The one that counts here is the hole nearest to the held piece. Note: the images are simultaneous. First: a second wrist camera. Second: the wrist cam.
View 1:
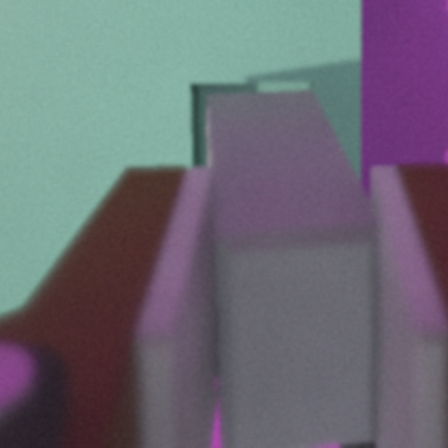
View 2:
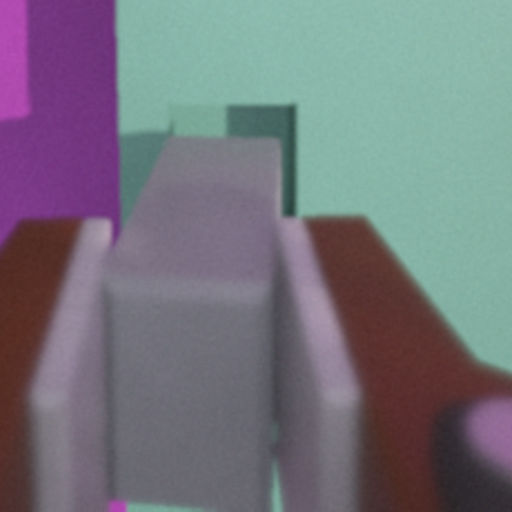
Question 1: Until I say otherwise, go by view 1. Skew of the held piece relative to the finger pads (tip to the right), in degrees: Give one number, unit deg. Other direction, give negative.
-7.3
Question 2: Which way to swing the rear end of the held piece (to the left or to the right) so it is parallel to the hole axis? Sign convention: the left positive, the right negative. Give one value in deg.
7.2
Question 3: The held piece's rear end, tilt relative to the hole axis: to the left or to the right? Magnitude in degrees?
7.2° right
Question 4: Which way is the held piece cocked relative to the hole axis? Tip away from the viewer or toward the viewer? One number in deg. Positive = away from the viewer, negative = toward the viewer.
0.8
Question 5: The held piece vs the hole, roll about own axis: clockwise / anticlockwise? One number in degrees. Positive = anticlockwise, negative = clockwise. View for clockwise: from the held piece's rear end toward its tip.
0.0
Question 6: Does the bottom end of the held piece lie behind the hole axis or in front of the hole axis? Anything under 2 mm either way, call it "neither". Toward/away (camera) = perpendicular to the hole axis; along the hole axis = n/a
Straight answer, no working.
neither
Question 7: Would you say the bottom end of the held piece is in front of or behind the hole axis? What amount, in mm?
1.4 mm in front
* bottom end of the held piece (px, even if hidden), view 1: (260, 162)
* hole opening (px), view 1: (252, 162)
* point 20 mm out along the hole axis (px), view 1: (242, 248)
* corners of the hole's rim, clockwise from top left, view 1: (190, 83), (312, 82), (313, 240), (194, 241)
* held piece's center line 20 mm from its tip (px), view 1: (280, 250)
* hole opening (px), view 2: (233, 188)
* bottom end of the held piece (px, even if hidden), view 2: (225, 210)
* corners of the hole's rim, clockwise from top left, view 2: (169, 105), (297, 103), (296, 270), (171, 271)
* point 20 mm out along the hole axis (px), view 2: (245, 271)
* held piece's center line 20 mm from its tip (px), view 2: (206, 301)
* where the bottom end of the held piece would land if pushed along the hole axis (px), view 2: (224, 199)
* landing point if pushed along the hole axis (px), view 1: (261, 152)
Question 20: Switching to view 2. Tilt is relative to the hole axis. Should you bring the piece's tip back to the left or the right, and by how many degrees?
The left, 7.2°
